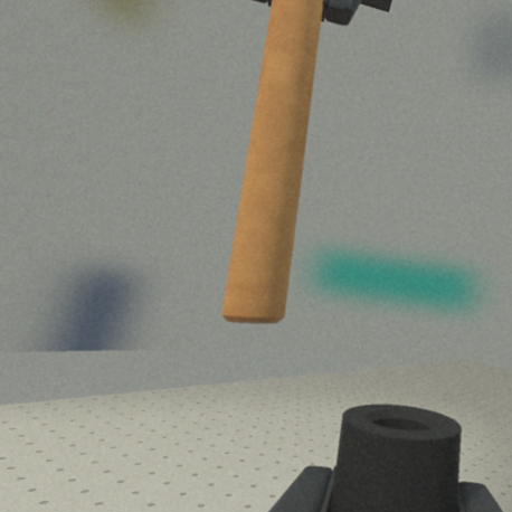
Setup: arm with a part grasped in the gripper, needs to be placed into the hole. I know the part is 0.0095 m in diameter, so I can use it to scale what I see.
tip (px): (252, 322)
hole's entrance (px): (401, 419)
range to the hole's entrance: 7.2 cm
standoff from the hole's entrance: 13 mm
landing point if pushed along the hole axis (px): (235, 413)

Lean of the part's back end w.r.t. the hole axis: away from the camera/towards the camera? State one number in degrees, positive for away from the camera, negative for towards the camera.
0

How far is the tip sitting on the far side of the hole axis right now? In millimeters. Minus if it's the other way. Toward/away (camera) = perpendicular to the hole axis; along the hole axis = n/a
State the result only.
-3

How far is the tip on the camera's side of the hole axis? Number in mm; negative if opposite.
3

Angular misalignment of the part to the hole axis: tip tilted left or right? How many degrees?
right, 3 degrees
